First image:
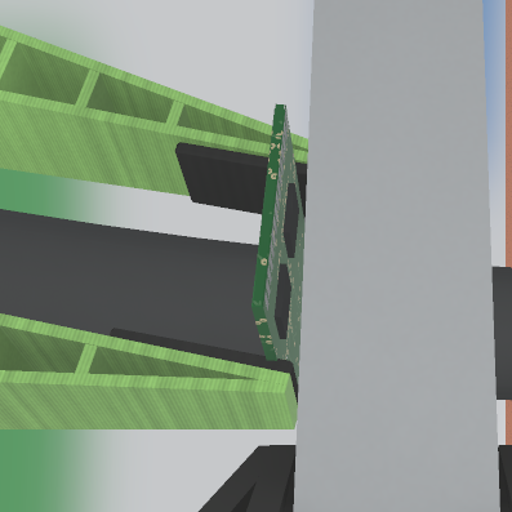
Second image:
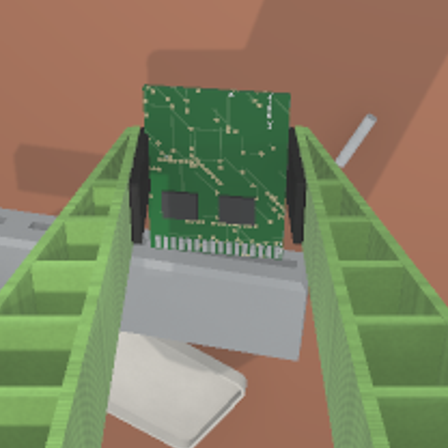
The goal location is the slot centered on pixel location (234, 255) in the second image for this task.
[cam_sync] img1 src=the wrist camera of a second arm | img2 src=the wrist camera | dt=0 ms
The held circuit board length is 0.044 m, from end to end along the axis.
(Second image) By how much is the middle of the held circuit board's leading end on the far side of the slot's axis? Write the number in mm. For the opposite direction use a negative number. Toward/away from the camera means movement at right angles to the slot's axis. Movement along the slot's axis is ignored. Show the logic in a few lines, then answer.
The second image: leading end at (216, 252), slot at (234, 255)
The first image: leading end at (269, 200), slot at (405, 132)
Let g be the gap along the axis, d the offset away from the second image's camera, and s the offset to the right in the second image
s ≈ -4.9 mm
In the second image it looks 0.5 mm out along the axis: 0.82 g + 0.57 d + 0.01 s = 0.5
In the first image it looks -18.9 mm across the axis (right is positive): 0.99 d + 0.16 s = -18.9
Solving: g = 13.4 mm, d = -18.3 mm
Final answer: -18.3
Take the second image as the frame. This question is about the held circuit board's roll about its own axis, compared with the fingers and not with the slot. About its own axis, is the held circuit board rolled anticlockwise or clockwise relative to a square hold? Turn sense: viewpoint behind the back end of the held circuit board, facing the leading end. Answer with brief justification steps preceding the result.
Across its leading end, its midline runs from (151, 246) to (282, 258)
Square in the fingers, that would run from (149, 252) to (282, 252)
So it's rolled about 9° clockwise
Final answer: clockwise
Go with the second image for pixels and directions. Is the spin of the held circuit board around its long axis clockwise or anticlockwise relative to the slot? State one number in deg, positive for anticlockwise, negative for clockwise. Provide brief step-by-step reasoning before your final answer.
Across its leading end, its midline runs from (151, 246) to (282, 258)
Matched to the slot, that would run from (152, 244) to (282, 260)
So it's rolled about 2° anticlockwise
Final answer: 2
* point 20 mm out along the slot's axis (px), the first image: (405, 212)
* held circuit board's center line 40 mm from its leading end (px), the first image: (296, 328)
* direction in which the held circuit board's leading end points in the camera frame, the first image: [0.00, -0.41, -0.91]
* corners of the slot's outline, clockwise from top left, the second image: (174, 242), (297, 261), (296, 268), (171, 249)
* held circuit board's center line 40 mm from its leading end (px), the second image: (216, 105)
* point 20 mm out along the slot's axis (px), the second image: (238, 194)
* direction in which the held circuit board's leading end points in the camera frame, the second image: [0.00, 0.88, 0.47]
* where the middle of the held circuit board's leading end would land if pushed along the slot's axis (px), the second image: (214, 295)
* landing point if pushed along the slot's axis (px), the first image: (256, 144)
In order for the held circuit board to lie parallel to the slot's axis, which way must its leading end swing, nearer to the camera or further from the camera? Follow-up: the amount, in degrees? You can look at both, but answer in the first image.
nearer, 2°
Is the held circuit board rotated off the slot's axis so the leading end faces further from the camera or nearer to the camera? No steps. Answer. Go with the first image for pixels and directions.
further
